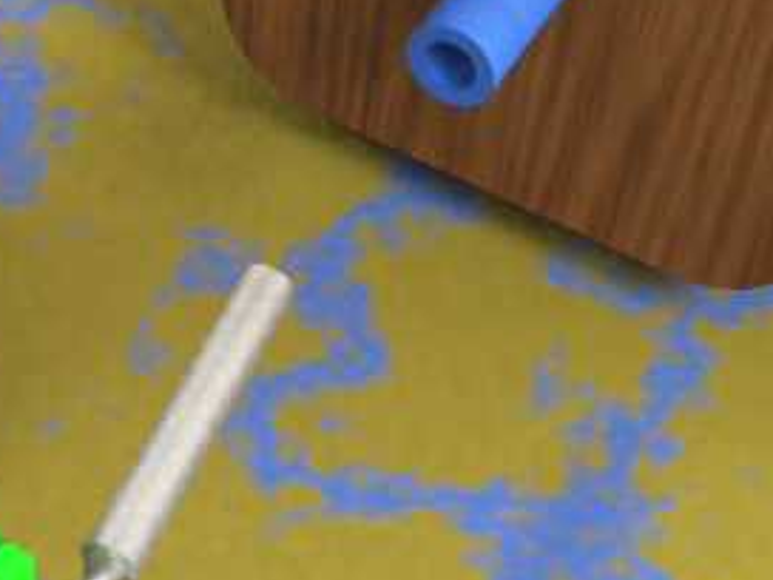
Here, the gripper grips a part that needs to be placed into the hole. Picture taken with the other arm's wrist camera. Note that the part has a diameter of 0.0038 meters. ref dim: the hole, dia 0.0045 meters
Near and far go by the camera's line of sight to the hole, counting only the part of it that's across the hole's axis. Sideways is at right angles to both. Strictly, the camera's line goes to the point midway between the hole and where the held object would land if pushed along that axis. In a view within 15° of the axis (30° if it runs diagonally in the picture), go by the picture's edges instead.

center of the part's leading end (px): [269, 280]
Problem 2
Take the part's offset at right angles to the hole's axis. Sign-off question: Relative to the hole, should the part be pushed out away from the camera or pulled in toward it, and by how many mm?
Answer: In toward the camera, 2.0 mm
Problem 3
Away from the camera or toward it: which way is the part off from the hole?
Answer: away
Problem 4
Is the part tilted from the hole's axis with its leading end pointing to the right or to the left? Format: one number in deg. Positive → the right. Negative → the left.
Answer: -7
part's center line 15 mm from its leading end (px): [180, 438]
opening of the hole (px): [449, 66]
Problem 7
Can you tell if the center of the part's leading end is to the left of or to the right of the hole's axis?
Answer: left
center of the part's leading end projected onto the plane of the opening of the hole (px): [431, 74]
